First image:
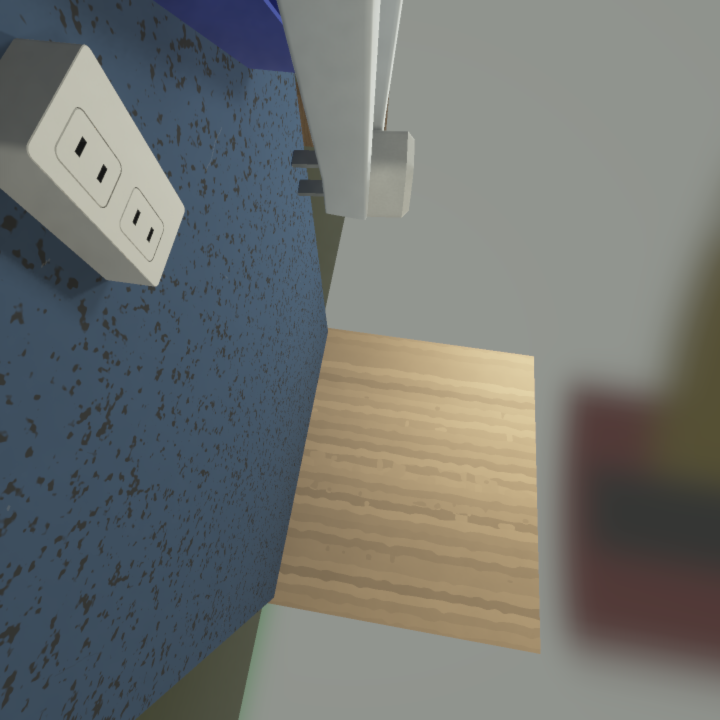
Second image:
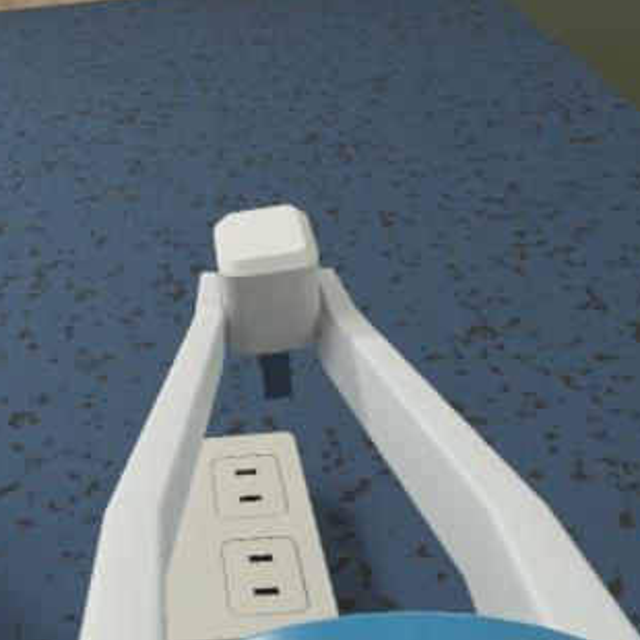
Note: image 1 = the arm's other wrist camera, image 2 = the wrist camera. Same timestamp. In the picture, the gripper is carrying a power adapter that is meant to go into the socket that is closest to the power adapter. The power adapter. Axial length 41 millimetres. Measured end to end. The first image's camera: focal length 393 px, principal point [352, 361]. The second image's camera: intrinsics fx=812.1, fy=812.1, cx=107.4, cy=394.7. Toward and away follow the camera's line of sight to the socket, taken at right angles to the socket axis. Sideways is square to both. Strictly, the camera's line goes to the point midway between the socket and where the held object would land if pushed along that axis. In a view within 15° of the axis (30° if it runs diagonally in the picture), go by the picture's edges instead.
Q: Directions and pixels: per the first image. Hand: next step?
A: Tilt the power adapter's tail end 5 deg toward the bottom of the picture, pivoting on its tip. Shift the power adapter 4 mm toward the bottom of the picture and 6 mm to the far side. Then push it straight in.
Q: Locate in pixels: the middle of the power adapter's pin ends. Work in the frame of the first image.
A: [295, 173]
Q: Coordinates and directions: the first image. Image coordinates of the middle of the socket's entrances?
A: [91, 160]
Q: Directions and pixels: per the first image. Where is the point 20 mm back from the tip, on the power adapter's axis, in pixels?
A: [351, 175]
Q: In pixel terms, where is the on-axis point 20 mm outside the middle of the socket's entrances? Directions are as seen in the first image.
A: [141, 166]
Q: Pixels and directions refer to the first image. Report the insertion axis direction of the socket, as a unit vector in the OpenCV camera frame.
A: [-0.99, -0.14, 0.06]
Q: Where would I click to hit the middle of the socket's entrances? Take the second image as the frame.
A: [263, 574]
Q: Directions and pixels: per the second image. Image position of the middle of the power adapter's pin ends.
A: [275, 380]
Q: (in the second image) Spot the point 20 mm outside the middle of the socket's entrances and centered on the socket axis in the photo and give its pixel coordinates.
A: [263, 531]
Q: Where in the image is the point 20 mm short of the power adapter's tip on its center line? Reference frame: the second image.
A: [269, 312]
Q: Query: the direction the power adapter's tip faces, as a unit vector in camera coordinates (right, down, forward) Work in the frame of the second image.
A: [0.19, 0.74, 0.64]
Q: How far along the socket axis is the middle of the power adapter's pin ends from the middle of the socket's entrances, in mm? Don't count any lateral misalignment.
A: 81 mm
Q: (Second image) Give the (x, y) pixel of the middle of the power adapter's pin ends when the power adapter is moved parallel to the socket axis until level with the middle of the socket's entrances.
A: [271, 592]
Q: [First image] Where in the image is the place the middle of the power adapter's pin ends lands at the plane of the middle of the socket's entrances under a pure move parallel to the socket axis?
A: [78, 148]
